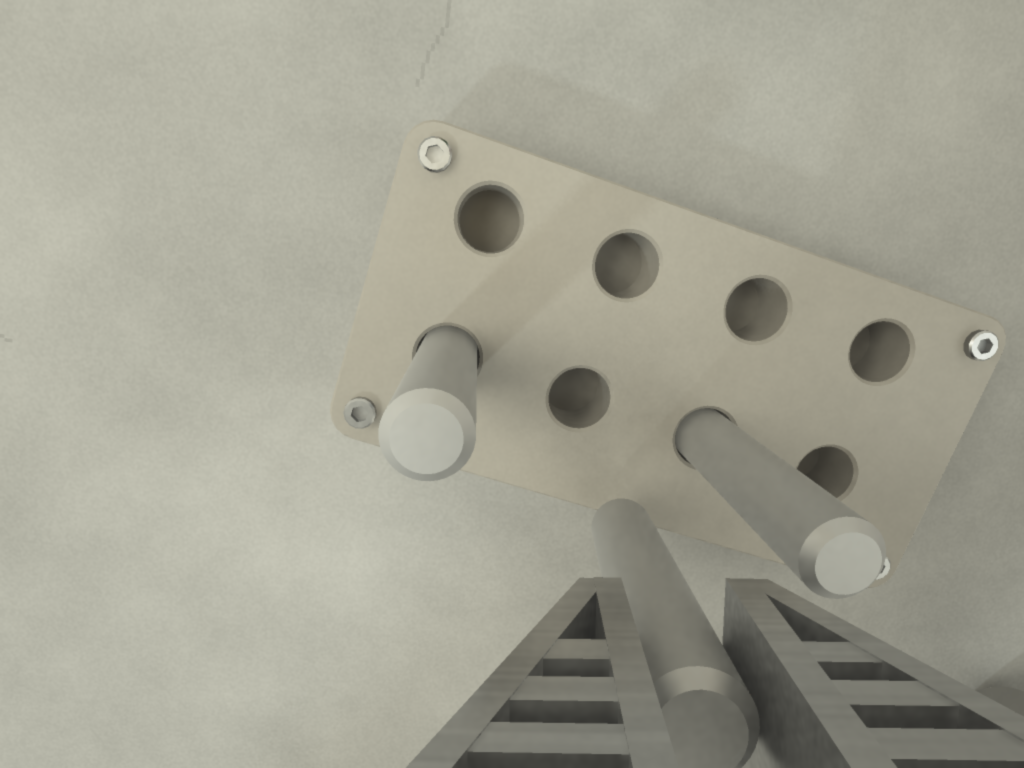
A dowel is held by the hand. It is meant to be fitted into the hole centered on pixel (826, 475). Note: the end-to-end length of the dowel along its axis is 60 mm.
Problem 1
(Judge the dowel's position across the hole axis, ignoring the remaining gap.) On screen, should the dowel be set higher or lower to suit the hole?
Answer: higher

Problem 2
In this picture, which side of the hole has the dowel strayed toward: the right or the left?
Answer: It has strayed toward the left.

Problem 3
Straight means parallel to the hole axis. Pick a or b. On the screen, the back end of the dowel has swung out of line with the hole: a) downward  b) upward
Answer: b

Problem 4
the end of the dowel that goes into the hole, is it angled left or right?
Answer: right

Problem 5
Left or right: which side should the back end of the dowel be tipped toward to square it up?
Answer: Right

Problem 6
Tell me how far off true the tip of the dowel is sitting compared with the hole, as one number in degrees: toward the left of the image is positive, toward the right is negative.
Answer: -6°
